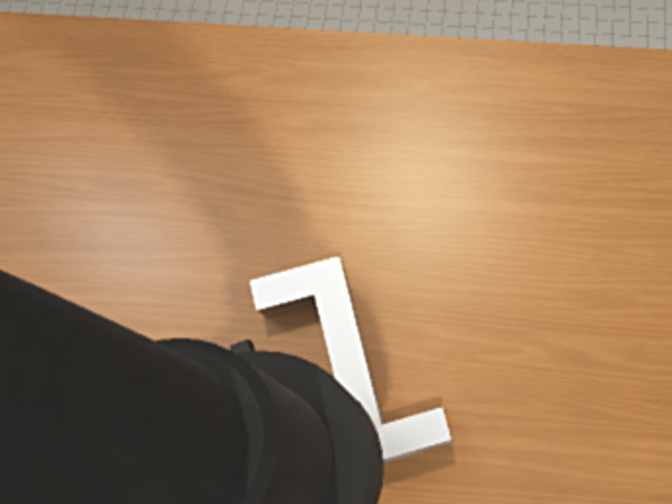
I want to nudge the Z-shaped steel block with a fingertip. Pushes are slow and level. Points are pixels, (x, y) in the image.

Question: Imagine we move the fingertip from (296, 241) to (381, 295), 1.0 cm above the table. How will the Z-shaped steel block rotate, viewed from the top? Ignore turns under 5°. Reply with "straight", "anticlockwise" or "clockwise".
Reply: clockwise

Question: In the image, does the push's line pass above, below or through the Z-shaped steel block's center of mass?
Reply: Above it

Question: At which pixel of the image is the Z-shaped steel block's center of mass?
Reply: (350, 361)

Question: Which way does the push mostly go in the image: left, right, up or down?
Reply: right
